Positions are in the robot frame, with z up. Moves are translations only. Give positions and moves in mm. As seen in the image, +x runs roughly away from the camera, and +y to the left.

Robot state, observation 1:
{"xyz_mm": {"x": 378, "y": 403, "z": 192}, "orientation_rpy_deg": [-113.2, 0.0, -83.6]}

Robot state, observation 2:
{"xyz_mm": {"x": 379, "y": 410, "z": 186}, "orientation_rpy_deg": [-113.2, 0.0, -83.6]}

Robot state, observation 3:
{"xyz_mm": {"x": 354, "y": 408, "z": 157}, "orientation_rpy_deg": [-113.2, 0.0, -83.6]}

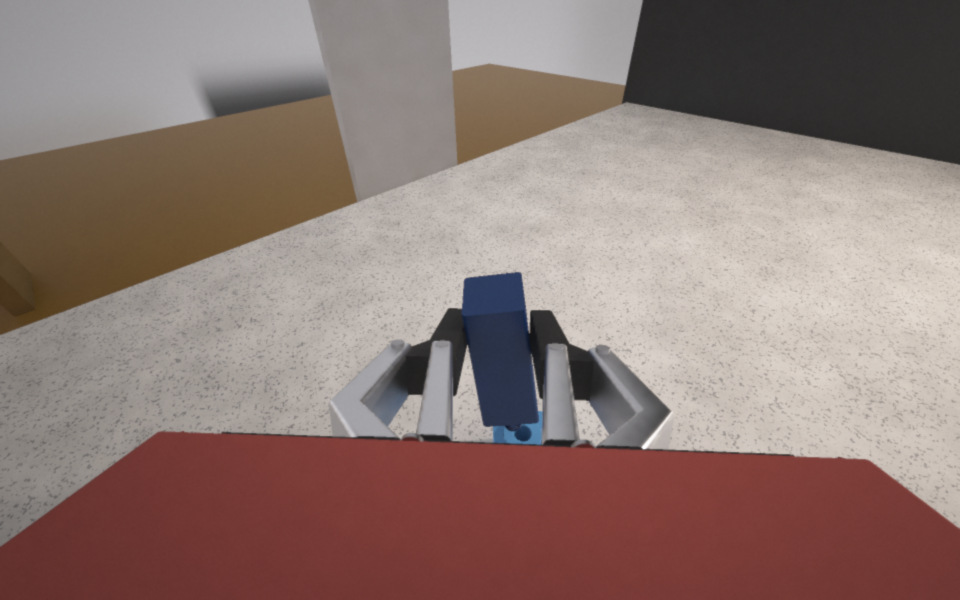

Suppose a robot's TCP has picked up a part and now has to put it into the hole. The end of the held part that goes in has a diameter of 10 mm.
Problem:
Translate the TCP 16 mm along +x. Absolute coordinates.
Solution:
{"x": 370, "y": 408, "z": 157}
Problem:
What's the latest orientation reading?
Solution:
[-113.2, 0.0, -83.6]
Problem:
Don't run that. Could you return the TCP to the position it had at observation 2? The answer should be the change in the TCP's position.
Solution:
{"x": 25, "y": 2, "z": 29}
